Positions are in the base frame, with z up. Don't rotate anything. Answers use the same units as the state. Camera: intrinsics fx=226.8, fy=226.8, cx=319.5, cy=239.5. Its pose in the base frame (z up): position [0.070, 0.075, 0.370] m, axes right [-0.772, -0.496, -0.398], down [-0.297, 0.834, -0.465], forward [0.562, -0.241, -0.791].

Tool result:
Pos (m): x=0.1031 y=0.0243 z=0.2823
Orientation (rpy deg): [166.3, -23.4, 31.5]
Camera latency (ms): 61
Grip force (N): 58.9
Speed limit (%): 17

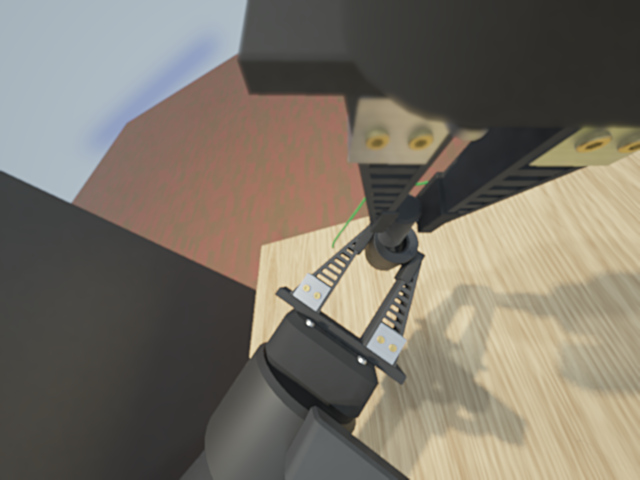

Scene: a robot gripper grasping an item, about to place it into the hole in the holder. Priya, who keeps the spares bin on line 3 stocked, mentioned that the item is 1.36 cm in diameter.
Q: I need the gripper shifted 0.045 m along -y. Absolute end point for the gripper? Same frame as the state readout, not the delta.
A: x=0.1031 y=-0.0207 z=0.2823
